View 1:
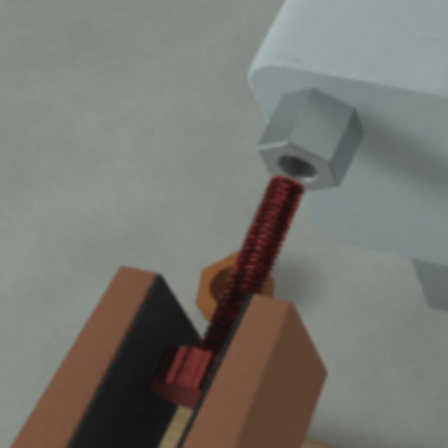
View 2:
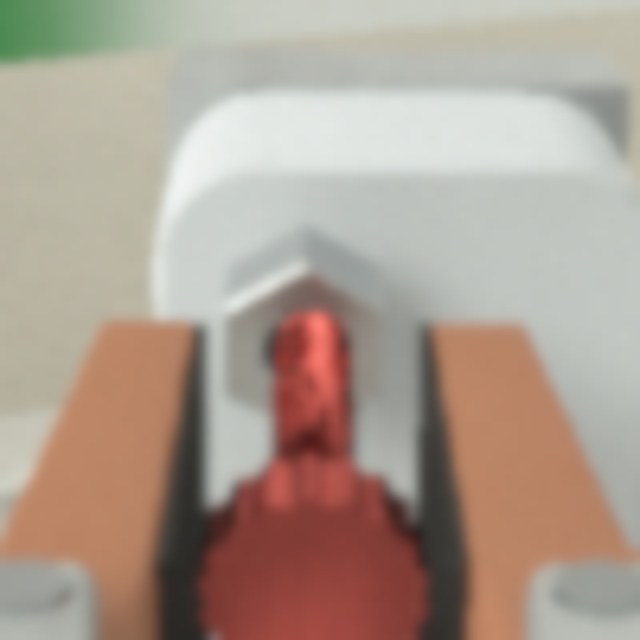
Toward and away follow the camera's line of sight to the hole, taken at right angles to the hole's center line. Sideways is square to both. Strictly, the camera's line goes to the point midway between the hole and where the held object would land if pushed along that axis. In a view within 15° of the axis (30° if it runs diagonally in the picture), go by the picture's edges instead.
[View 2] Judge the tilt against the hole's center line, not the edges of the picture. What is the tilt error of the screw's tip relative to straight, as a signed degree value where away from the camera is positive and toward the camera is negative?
-6°

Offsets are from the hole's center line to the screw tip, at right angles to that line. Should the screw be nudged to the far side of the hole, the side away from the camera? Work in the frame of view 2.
Yes

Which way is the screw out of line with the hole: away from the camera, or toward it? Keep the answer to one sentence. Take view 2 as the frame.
It is out of line toward the camera.

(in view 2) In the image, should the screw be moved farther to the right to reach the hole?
No
